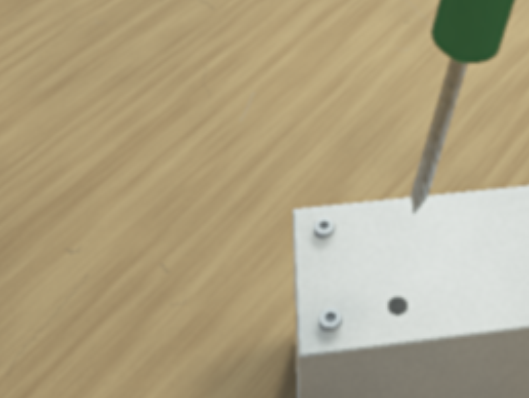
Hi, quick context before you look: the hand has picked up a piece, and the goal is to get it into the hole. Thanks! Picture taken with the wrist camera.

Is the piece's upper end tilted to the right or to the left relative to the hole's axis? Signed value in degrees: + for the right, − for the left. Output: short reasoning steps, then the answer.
Tip at (413, 213)
30 mm back along its center line: (452, 82)
If it were straight, that would be at (421, 79)
The difference has a component of 30.9 px to the right
At about 6.48 px/mm, that's 30.9 / 6.48 = 4.8 mm
Its upper end leans asin(4.8 / 30) = 9° that way, so its tip points to the left
So: +9

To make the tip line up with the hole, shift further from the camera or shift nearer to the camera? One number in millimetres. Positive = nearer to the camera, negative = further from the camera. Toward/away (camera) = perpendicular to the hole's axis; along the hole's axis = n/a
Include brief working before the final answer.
Tip at (413, 213), hole at (397, 305)
Gap along the axis ≈ 17.9 mm
Pushed straight in, it lands at (409, 283)
Its miss has a component of 22.9 px further from the camera
Scale that way ≈ 5.11 px/mm
Offset = 22.9 / 5.11 = 4.5 mm
So: +4.5

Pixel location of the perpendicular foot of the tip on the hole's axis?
(401, 235)
